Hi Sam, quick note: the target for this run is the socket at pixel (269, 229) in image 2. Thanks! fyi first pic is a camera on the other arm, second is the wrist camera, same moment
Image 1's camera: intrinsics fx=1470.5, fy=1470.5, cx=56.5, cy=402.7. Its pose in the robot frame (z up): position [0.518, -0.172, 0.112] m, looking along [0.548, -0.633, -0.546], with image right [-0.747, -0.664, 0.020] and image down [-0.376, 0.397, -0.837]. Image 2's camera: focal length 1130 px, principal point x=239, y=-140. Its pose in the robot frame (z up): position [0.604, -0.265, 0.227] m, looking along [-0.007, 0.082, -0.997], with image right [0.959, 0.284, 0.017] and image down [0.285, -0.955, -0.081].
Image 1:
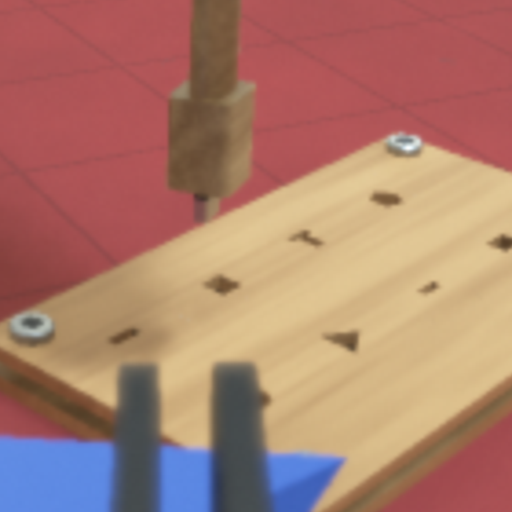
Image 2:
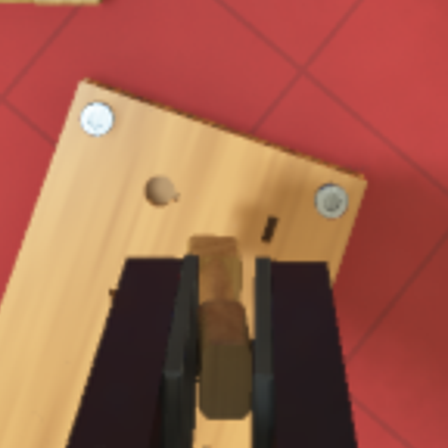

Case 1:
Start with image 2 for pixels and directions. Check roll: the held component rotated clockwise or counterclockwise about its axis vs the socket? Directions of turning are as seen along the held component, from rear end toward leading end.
Counterclockwise

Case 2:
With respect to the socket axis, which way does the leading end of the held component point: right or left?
Left

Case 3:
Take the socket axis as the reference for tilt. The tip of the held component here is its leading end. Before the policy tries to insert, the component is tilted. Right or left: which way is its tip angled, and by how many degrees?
Left, 2.5 degrees

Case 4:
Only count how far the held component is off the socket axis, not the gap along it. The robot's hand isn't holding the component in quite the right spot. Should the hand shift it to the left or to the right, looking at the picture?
It should shift it to the right.

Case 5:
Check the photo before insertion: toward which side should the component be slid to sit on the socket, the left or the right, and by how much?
The right, 11.0 mm

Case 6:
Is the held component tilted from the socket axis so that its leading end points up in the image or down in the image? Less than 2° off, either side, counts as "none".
none
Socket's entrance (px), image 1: x=123, y=336
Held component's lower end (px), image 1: x=206, y=216
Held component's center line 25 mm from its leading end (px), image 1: x=215, y=24
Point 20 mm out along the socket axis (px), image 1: x=130, y=206
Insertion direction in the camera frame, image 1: [-0.02, 0.84, 0.55]
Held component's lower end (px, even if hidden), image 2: x=210, y=255
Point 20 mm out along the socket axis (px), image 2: x=274, y=258
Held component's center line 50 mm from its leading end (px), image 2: x=224, y=370
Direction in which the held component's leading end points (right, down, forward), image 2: [-0.06, 0.06, 1.00]
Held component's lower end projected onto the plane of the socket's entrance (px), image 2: x=211, y=225
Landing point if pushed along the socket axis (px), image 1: x=194, y=357

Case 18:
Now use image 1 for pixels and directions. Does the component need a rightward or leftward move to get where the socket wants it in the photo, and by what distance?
Leftward, 10.0 mm

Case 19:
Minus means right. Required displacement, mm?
10.0 mm
